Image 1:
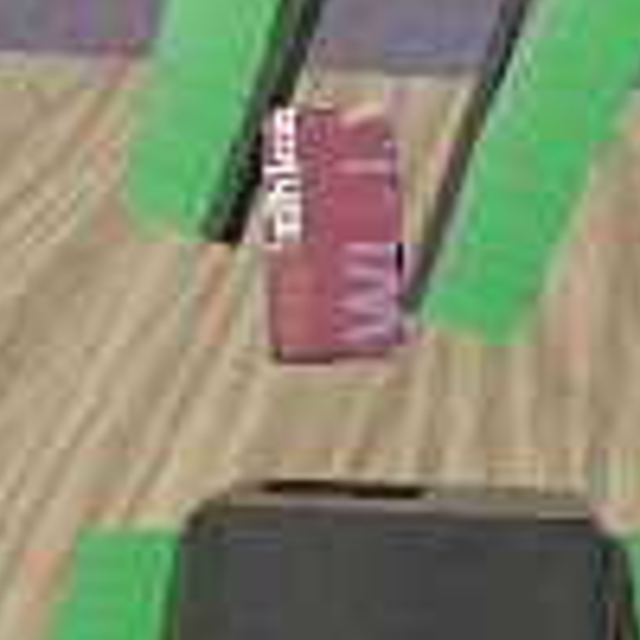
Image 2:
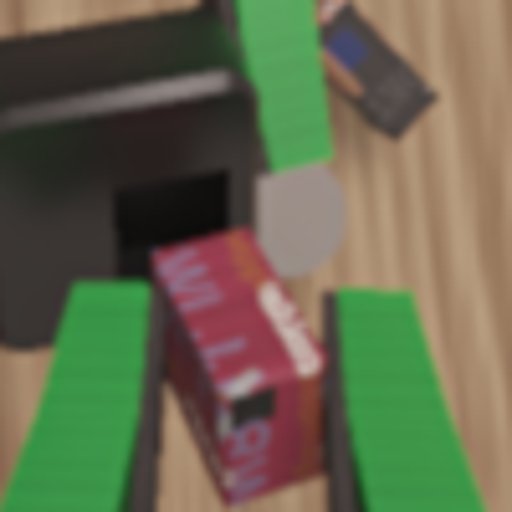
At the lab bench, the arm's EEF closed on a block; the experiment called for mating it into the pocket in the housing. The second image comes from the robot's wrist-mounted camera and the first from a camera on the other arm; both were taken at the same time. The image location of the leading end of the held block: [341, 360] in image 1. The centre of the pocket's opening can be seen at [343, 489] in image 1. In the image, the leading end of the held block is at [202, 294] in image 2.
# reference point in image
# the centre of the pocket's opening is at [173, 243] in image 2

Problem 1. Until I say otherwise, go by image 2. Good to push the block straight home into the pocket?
No. Tilt the block's tail end 5° left, pivoting on its leading end. Shift the block 1.9 mm to the far side. Then guide it straight in.
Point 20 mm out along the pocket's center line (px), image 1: [352, 261]
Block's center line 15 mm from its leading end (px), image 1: [334, 191]
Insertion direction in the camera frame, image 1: [-0.04, 0.97, -0.24]
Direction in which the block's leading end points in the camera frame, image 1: [0.04, 0.98, -0.21]
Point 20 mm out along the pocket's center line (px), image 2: [219, 367]
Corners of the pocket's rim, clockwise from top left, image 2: [112, 190], [230, 167], [231, 292], [117, 317]
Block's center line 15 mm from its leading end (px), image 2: [251, 389]
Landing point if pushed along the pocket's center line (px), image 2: [177, 229]
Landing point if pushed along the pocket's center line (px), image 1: [335, 490]
